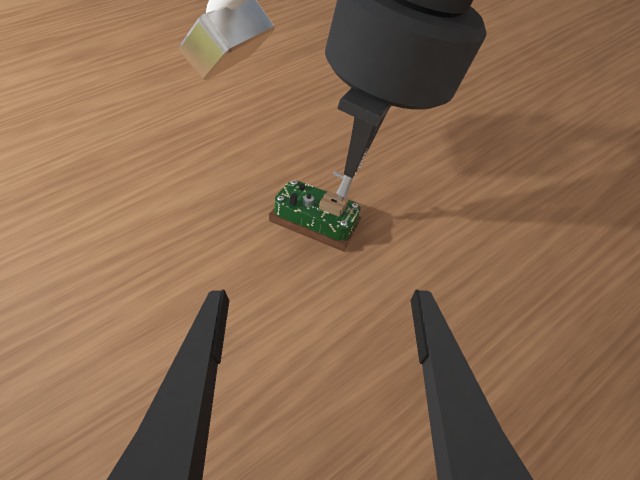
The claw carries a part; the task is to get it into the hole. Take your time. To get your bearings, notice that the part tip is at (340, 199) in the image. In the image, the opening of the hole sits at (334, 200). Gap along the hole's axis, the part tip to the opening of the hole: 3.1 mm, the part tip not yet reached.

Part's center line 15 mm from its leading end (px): (345, 184)
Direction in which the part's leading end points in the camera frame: [-0.23, 0.63, 0.74]
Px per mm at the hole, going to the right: 1.3
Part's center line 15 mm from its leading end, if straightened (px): (343, 183)
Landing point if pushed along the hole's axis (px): (339, 202)
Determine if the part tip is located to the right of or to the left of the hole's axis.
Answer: Right
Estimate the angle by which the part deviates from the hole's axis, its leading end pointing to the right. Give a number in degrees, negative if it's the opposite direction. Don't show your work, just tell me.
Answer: -7
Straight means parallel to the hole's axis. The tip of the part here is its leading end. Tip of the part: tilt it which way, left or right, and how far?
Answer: 7° to the right
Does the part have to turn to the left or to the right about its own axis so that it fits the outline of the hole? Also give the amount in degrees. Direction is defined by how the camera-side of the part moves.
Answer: Unclear from this view: somewhere between 16 deg left and 45 deg right. A closer look or another angle would help.
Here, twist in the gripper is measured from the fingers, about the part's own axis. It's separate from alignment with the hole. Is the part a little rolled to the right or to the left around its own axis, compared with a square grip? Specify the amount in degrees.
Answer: Can't tell exactly from this view: probably between 7 deg left and 54 deg right. A closer look or another angle would help.
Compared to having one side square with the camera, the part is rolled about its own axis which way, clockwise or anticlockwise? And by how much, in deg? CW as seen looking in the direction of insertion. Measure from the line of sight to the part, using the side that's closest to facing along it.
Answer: Unclear from this view: probably between 46 deg clockwise and 15 deg anticlockwise. I'd look again from closer, or from another side.
